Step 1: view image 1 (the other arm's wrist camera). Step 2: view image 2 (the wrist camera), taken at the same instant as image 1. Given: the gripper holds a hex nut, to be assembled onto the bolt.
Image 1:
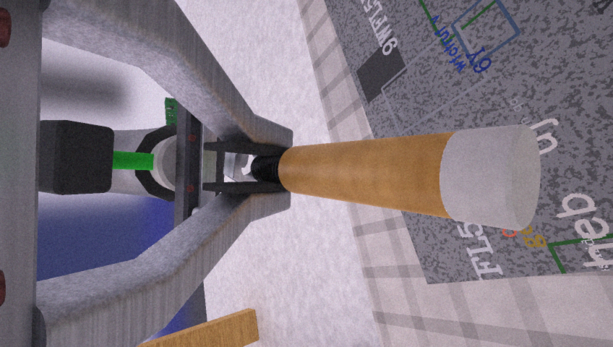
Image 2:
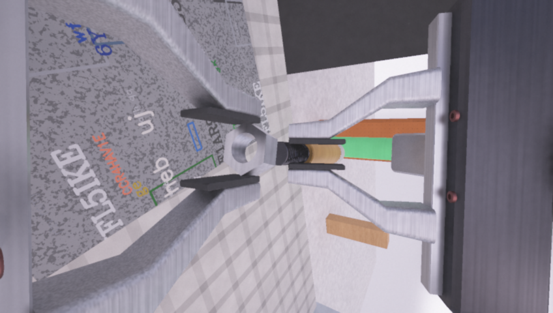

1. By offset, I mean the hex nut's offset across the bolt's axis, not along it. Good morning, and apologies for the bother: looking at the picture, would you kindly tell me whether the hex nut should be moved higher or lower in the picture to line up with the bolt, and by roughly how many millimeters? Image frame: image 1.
Lower, by 1 mm

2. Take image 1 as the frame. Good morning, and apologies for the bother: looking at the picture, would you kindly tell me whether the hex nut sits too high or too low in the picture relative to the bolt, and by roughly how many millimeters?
Too high, by 1 mm

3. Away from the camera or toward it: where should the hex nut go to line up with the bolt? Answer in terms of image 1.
Toward it

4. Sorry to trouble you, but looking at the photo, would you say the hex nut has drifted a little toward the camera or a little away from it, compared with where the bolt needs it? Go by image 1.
away

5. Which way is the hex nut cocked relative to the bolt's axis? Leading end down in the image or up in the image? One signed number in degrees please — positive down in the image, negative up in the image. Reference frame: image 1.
9

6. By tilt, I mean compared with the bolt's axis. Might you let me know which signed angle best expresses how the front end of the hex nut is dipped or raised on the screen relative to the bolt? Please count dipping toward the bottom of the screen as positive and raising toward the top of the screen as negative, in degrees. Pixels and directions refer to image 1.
+9°

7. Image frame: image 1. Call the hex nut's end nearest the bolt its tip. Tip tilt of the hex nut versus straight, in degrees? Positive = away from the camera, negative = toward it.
+5°
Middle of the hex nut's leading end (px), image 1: [253, 166]
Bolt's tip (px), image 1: [262, 168]
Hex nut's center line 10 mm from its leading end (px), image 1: [243, 162]
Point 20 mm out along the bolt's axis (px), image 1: [243, 167]
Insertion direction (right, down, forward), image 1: [0.60, 0.03, -0.80]
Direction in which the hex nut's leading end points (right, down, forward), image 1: [0.66, 0.20, -0.73]
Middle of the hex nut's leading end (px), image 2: [257, 152]
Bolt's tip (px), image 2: [277, 153]
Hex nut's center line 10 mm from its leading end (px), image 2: [244, 147]
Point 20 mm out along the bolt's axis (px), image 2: [251, 153]
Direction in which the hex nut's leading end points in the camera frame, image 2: [0.44, 0.15, 0.89]
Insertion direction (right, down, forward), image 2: [0.53, -0.02, 0.85]
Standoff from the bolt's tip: 13 mm
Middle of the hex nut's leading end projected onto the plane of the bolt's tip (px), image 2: [273, 152]
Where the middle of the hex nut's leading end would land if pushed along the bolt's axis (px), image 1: [267, 166]

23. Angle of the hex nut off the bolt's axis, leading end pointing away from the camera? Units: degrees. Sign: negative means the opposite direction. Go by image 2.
5

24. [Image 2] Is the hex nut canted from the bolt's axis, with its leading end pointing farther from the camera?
Yes
